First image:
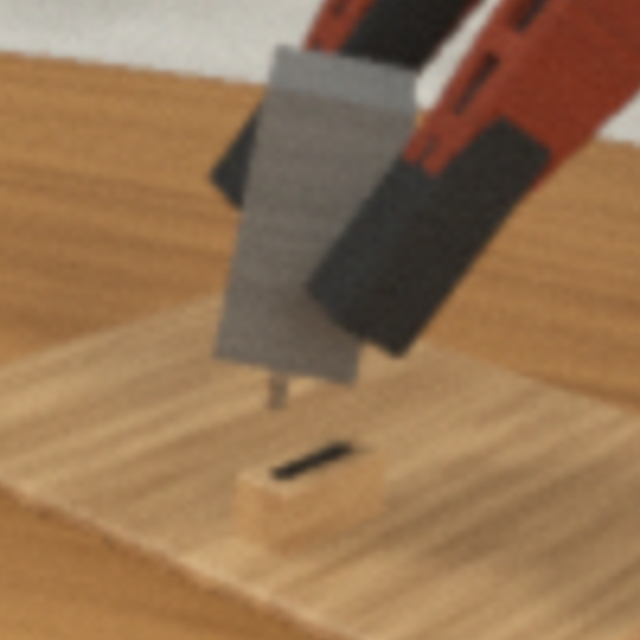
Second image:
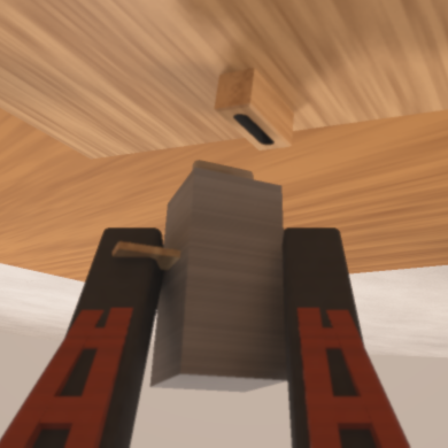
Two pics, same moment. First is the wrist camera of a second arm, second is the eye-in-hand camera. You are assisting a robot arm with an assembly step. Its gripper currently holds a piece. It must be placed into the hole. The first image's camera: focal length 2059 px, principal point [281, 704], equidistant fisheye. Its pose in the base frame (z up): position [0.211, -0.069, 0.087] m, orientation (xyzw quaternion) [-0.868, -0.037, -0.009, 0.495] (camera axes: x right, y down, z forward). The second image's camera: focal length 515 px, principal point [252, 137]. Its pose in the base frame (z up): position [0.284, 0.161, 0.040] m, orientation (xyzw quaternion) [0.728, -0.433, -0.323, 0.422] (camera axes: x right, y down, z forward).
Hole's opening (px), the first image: [313, 460]
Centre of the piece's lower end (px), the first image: [277, 388]
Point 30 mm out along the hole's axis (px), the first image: [330, 188]
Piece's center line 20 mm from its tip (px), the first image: [314, 214]
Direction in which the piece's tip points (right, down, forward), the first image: [-0.19, 0.81, 0.55]
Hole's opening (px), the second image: [254, 130]
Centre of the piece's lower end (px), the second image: [223, 167]
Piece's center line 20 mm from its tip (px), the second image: [219, 279]
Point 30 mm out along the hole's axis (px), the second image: [234, 304]
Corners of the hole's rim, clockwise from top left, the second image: [230, 115], [245, 112], [277, 144], [262, 145]
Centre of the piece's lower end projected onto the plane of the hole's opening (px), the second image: [228, 134]
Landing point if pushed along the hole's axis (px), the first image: [273, 445]

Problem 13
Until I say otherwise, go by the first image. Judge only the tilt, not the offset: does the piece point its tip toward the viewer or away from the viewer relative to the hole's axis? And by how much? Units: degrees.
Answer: Away, 3 degrees

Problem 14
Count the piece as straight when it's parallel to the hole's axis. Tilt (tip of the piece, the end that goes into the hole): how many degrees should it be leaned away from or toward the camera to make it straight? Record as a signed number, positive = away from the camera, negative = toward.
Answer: -3°

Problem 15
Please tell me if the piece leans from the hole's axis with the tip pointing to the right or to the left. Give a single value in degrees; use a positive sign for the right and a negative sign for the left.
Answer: -8

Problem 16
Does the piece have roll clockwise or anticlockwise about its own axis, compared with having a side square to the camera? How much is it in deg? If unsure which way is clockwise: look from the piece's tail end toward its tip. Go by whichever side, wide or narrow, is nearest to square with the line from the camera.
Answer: Unclear from this view: somewhere between 8 degrees clockwise and 20 degrees anticlockwise. I'd look again from closer, or from another side.

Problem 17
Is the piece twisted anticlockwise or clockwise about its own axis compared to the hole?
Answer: Anticlockwise

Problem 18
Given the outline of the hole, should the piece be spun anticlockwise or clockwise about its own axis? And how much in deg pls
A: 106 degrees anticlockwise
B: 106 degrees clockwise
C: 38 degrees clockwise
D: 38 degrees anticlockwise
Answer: C

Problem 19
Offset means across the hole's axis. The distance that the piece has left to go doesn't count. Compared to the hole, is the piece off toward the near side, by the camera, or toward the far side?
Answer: Toward the far side, 3.4 mm.

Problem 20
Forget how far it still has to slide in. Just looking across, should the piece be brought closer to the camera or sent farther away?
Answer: closer

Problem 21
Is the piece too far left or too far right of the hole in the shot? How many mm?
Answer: Left, 4.2 mm

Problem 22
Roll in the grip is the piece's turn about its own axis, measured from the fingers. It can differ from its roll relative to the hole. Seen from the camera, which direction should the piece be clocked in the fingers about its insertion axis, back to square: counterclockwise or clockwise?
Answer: counterclockwise

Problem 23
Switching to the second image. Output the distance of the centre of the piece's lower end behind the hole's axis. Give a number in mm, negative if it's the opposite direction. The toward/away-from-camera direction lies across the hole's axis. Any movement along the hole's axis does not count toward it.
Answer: 2.9

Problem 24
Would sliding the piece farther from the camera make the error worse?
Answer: Yes
